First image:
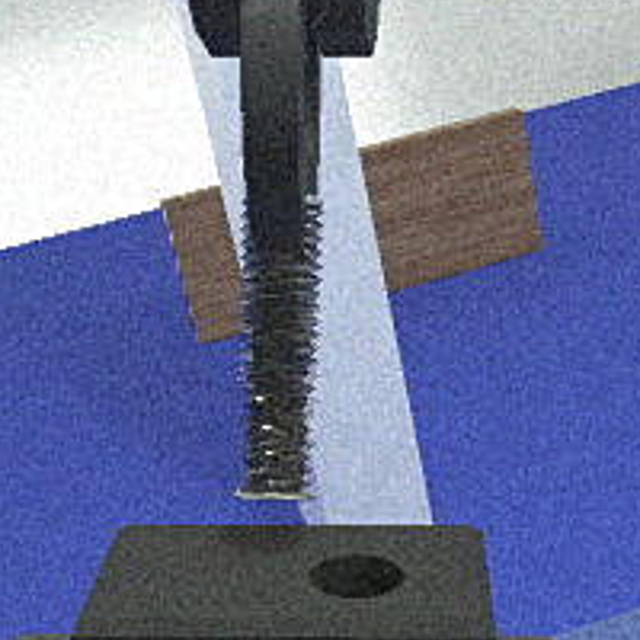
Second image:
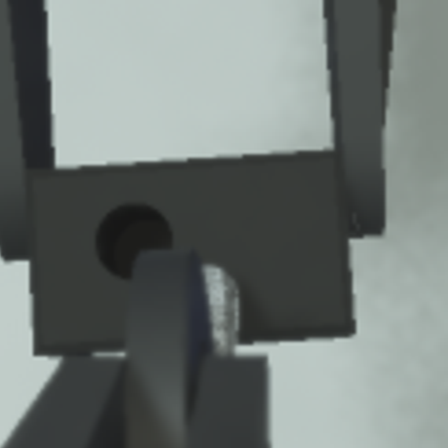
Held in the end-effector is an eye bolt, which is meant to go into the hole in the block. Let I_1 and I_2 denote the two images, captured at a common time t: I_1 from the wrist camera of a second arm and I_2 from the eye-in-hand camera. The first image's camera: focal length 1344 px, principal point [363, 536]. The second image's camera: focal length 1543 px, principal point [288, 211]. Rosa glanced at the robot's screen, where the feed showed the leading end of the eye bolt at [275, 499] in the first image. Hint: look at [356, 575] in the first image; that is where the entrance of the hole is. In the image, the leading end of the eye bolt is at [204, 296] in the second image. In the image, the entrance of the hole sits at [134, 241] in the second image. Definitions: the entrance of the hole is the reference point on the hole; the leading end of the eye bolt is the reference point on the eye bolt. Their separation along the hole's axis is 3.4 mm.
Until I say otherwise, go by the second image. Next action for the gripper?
Swing the eye bolt's rear end 22° up in the image, pivoting on its tip. Move the eye bolt 6.2 mm left and 4.9 mm up in the image. Then slide it straight in.
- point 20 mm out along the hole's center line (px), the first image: [353, 292]
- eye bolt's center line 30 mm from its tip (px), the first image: [285, 72]
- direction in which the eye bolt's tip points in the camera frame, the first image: [-0.03, 1.00, 0.06]
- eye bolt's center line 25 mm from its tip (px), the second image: [185, 421]
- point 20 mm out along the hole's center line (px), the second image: [107, 219]
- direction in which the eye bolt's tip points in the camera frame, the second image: [0.00, -0.28, 0.96]
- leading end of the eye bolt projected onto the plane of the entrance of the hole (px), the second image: [206, 298]
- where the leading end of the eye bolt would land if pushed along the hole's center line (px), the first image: [277, 542]
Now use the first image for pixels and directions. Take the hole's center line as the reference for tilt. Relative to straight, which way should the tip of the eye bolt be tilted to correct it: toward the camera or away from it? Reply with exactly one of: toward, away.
away
